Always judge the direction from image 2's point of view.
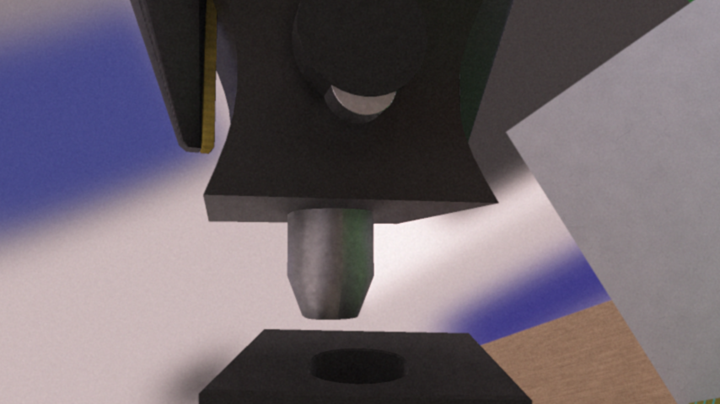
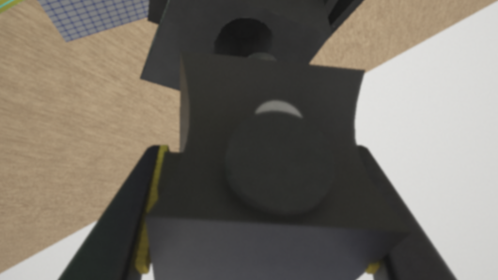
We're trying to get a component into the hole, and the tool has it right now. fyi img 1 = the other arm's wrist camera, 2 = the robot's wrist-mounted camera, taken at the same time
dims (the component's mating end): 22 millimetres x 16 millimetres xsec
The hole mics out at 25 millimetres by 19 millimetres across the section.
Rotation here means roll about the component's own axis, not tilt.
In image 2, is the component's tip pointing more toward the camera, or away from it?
Away

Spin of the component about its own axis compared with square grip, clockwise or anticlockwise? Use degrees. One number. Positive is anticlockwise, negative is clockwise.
-9

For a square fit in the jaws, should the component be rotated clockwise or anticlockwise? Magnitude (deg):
9 deg anticlockwise
